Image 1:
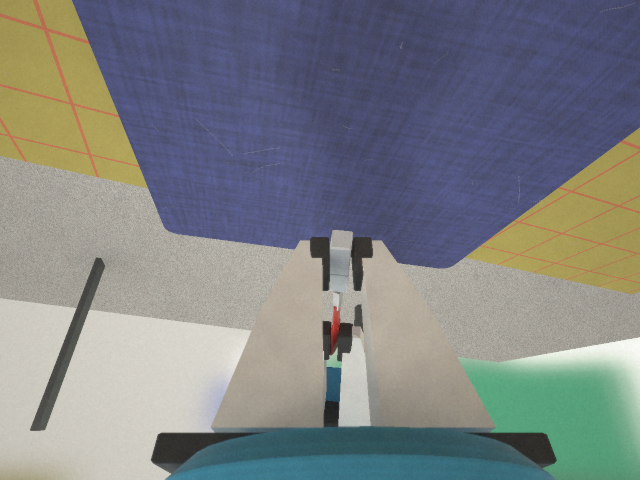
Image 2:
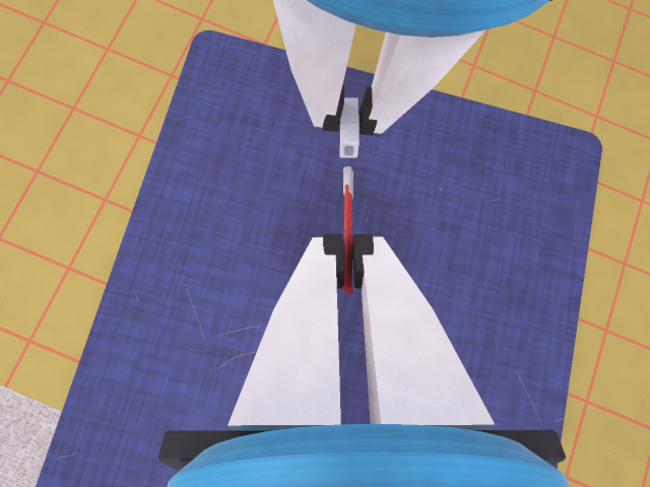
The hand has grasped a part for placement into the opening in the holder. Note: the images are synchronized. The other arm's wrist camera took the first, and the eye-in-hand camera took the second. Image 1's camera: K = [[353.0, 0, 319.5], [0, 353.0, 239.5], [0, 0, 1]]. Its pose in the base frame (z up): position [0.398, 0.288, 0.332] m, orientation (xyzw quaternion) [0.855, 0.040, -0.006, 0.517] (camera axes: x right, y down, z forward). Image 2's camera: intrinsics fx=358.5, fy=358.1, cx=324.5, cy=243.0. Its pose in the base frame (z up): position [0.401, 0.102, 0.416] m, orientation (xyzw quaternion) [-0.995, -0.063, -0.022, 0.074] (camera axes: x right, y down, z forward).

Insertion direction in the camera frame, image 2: [0.03, -0.90, 0.43]
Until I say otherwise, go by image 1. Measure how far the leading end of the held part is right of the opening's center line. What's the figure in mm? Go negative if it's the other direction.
0
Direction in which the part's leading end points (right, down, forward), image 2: [0.03, -0.90, 0.43]
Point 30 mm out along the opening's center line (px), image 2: [348, 217]
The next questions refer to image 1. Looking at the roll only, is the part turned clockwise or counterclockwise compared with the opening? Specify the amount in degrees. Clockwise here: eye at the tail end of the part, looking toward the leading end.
Counterclockwise, 17 degrees
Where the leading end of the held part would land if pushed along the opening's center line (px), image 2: [348, 155]
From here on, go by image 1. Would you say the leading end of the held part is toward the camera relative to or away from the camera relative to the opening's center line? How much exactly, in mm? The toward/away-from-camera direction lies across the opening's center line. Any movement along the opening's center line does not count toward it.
Away, 3 mm
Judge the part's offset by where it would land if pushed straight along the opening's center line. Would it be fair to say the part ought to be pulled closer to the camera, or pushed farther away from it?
pulled
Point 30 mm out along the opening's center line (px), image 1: [335, 324]
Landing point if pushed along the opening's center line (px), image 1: [339, 277]
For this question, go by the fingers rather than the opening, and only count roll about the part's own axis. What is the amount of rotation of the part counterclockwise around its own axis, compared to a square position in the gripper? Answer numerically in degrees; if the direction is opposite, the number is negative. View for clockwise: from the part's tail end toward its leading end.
17
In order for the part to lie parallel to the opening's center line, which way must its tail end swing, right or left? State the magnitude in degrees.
0 degrees
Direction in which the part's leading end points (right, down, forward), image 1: [0.01, -0.70, -0.71]
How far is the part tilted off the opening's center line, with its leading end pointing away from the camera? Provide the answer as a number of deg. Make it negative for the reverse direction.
0
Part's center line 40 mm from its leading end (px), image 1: [334, 338]
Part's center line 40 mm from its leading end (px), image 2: [348, 265]
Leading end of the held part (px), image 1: [338, 288]
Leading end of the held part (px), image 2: [348, 170]
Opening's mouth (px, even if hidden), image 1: [338, 282]
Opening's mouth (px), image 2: [349, 150]
